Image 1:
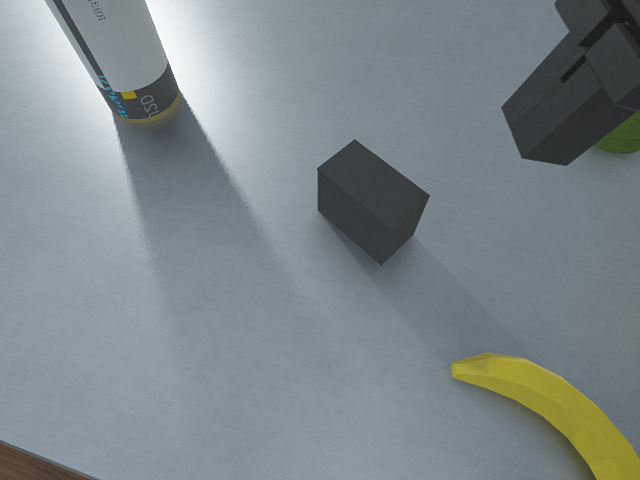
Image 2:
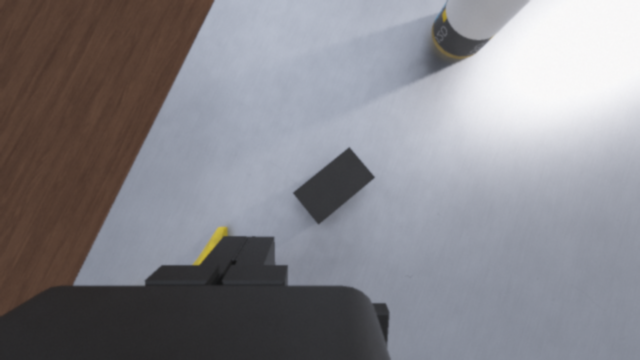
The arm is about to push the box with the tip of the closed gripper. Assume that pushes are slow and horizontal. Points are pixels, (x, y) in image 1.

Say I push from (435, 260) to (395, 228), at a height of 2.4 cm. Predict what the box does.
It slides along with almost no turn.
